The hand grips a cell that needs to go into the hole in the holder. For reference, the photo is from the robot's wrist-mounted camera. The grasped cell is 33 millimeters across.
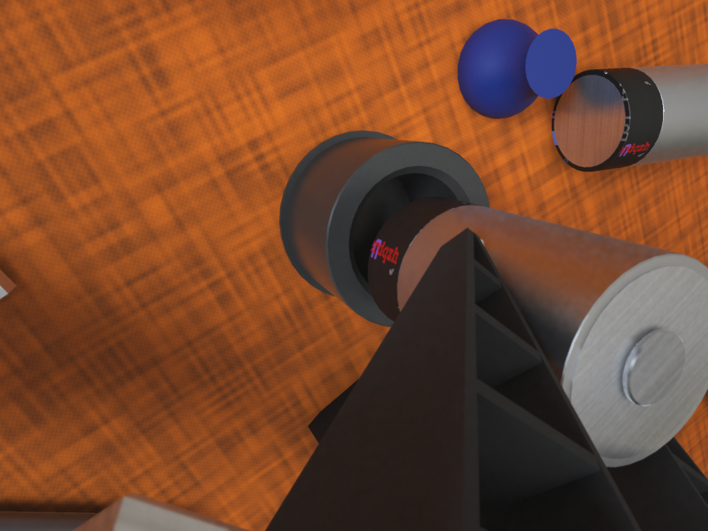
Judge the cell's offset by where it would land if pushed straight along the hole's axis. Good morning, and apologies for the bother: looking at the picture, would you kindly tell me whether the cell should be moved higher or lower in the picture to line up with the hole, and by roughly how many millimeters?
Higher, by 4.4 mm

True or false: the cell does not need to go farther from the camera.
False

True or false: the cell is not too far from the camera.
True

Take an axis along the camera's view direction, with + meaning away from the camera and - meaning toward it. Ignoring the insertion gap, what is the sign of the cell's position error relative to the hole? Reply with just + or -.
-
